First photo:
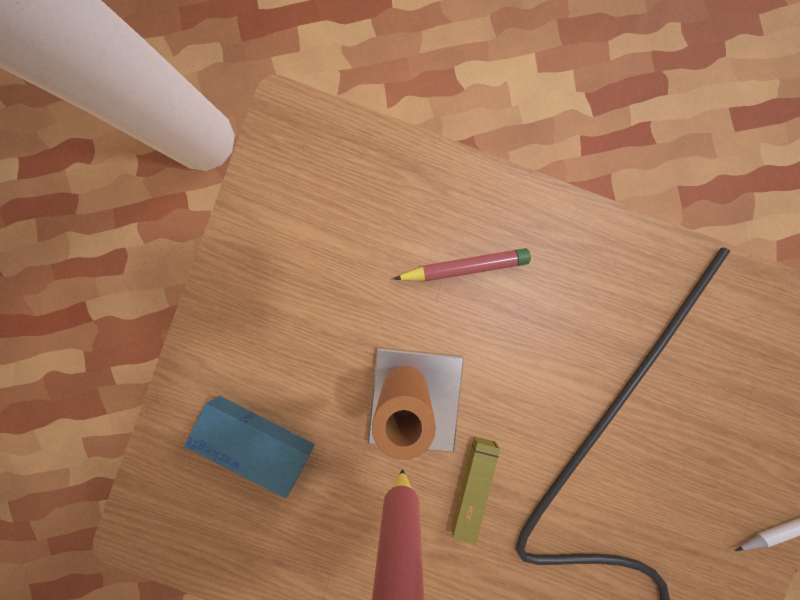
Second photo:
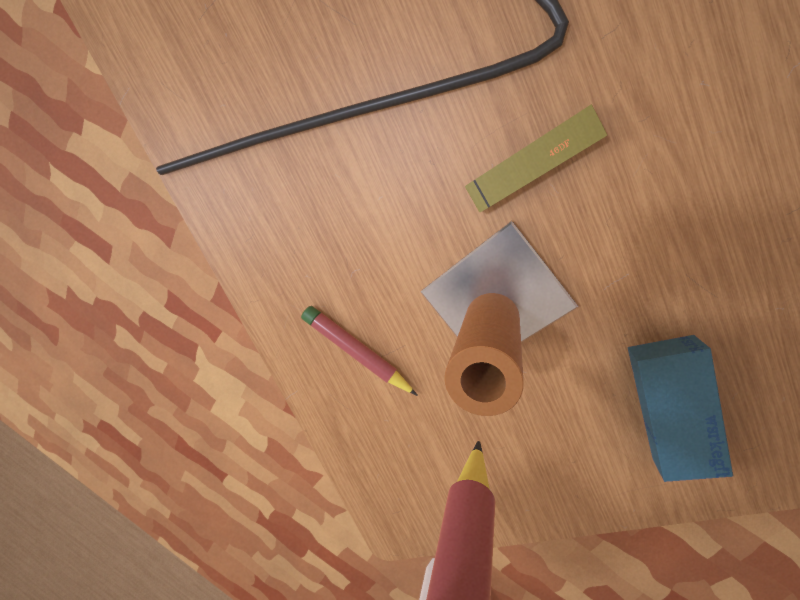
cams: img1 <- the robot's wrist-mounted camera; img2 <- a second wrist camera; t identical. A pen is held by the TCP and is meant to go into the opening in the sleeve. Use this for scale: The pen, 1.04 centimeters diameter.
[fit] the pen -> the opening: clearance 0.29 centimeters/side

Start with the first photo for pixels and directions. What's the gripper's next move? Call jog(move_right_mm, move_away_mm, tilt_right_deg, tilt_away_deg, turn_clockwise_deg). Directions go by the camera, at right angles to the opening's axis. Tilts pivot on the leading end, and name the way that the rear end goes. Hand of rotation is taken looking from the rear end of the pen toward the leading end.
jog(-0.1, -1.9, 0, 0, 0)
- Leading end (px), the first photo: (402, 471)
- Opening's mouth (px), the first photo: (403, 428)
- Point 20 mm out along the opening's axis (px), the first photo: (403, 447)
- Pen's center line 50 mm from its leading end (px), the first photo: (398, 584)
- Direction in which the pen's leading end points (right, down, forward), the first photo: [0.00, -0.02, 1.00]
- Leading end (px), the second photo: (478, 442)
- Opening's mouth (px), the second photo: (482, 382)
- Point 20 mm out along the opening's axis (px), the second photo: (478, 414)
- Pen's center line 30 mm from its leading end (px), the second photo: (466, 540)
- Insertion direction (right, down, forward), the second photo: [0.26, -0.29, 0.92]
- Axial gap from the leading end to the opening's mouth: 35 mm
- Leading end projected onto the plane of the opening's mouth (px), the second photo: (486, 379)
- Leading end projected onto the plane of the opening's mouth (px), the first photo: (403, 432)
